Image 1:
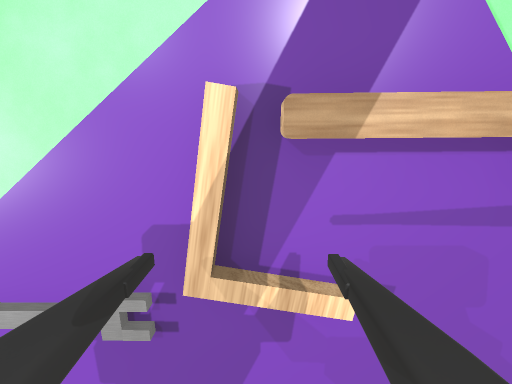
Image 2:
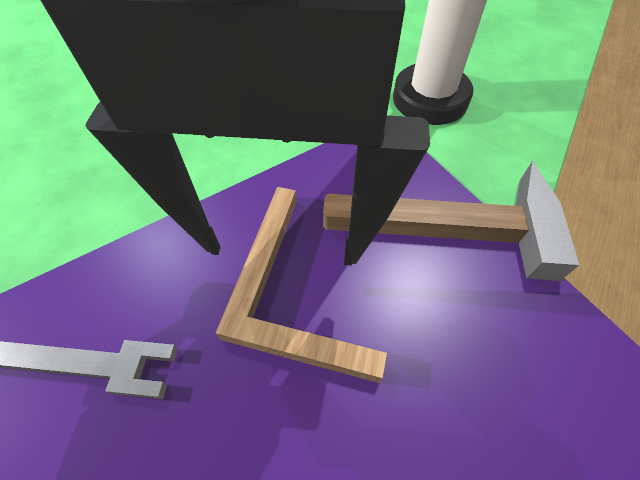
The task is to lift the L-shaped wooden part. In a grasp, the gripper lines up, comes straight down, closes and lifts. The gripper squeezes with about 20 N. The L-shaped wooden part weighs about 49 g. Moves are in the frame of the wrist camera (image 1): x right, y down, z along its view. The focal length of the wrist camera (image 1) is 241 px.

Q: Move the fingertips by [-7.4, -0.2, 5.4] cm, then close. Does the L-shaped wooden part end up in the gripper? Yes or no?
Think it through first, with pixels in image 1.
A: Open fingertips: [87, 236] and [208, 236]
Their height above the table: 0.2 cm
Way in: a finger hits the L-shaped wooden part at [211, 240].
Answer: No

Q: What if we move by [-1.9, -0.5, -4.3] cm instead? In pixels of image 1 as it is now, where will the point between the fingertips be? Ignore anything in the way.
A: [180, 280]

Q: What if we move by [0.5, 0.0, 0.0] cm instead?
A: [250, 259]

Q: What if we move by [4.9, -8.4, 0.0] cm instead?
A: [331, 103]

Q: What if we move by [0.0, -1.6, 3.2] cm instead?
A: [243, 222]

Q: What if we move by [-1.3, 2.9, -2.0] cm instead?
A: [208, 337]

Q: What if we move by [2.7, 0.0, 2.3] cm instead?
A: [286, 249]

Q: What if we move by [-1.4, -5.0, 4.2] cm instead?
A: [224, 173]

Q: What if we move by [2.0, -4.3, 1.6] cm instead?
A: [275, 181]
